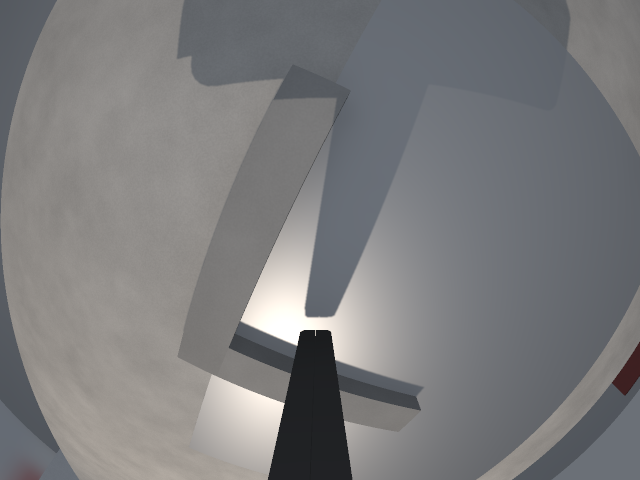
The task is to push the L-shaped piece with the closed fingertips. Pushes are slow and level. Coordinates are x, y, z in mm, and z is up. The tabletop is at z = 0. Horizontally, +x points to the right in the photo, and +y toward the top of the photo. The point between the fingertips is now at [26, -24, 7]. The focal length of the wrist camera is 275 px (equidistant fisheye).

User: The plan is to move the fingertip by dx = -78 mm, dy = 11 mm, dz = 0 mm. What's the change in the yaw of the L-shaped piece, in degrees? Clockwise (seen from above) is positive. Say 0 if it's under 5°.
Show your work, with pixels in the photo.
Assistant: The push goes from [315, 333] to [147, 301].
In the photo, it goes mostly left.
The center of mass is at [284, 323].
The push's line passes through the center of mass.
Pushing left, through the center of mass, slides it with almost no turn.
Answer: 0

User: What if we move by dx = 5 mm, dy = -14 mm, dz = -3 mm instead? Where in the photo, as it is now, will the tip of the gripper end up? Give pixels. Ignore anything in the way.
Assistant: [327, 353]

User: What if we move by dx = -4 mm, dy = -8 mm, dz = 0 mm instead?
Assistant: [307, 348]
